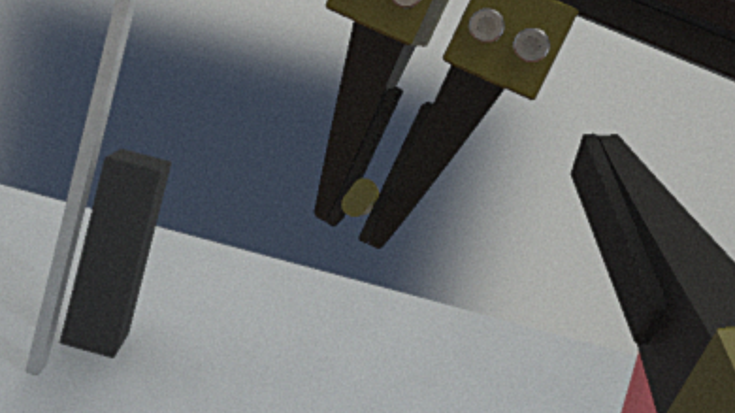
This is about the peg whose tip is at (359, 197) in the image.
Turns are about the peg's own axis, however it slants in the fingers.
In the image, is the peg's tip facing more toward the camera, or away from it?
Toward
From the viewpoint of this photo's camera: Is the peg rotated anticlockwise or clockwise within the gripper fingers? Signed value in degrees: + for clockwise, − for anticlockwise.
11.3
